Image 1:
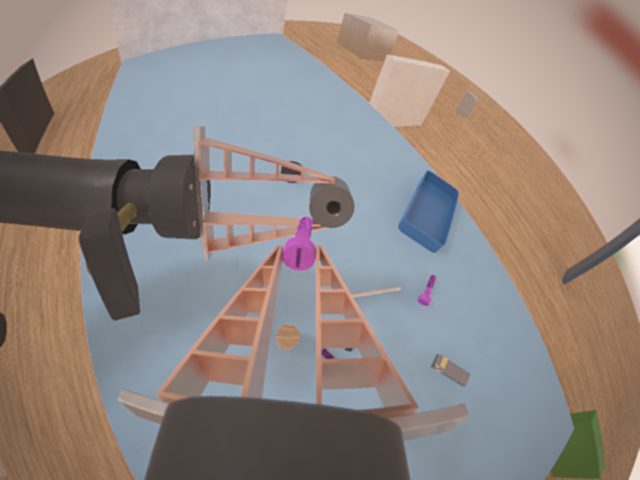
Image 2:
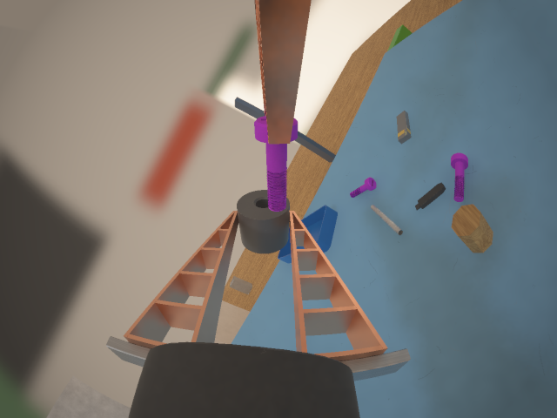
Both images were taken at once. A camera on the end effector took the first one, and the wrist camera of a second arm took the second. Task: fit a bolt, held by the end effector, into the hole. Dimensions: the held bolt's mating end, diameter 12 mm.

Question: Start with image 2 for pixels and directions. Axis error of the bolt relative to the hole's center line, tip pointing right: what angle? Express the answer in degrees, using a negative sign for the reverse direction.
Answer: 1
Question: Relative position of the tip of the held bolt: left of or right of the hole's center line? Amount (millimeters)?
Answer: 9 mm right
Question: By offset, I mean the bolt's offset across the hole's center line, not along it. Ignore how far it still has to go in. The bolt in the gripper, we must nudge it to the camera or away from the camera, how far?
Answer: Away from the camera, 24 mm.
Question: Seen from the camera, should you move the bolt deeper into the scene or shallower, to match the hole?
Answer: Deeper
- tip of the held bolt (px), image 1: (306, 222)
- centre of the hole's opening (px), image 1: (333, 208)
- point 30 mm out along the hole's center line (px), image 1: (336, 223)
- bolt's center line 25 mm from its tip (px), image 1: (303, 235)
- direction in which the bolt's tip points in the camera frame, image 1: [0.04, -0.47, 0.88]
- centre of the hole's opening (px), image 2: (263, 202)
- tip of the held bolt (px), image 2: (277, 206)
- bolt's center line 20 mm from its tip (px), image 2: (276, 179)
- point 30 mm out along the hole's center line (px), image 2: (262, 166)
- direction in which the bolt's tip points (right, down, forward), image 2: [0.01, 0.78, 0.62]
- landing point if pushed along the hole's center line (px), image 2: (277, 220)
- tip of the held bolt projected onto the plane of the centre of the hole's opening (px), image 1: (306, 216)
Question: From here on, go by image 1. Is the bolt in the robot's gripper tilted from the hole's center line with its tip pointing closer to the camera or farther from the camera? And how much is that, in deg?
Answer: 1° farther
